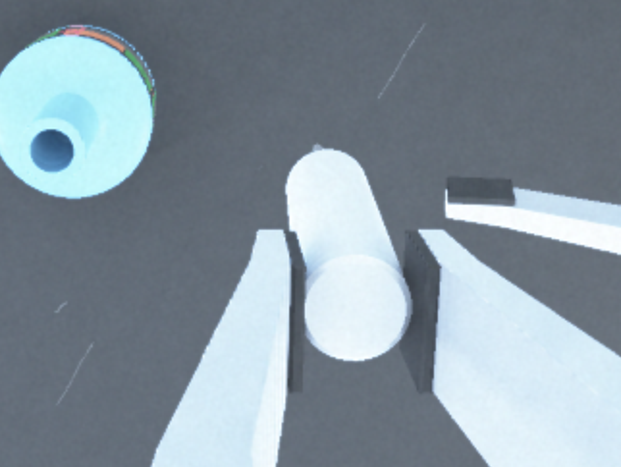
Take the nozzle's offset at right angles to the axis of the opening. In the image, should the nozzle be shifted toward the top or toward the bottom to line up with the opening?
Toward the bottom
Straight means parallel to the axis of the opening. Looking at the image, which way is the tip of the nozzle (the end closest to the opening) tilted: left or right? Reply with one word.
right
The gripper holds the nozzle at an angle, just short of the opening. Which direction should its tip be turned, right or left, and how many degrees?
Left, 3 degrees
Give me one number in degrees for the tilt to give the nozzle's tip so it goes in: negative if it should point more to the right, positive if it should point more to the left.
+3°
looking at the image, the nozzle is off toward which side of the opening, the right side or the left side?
the right side
